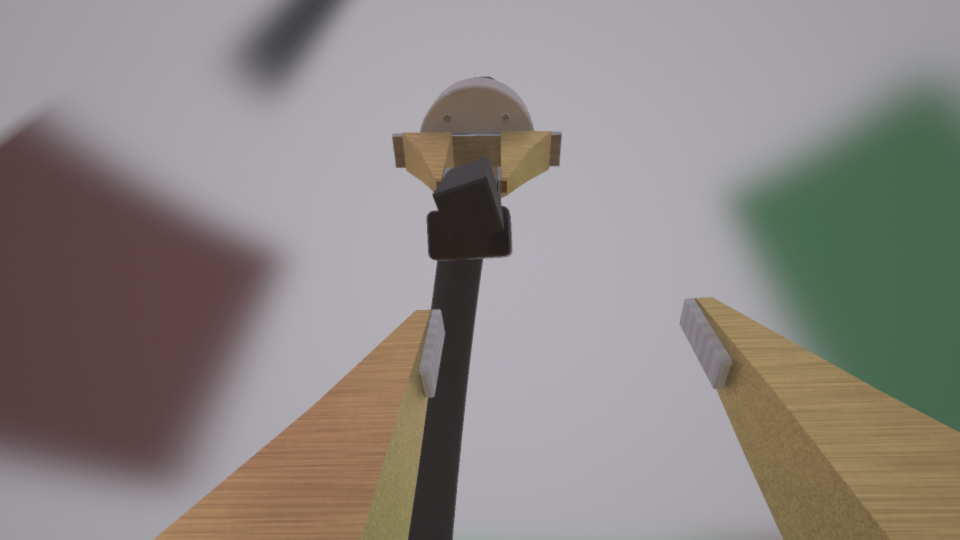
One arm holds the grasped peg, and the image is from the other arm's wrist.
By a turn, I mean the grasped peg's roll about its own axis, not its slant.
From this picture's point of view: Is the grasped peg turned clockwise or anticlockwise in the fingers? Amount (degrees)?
Anticlockwise, 18°
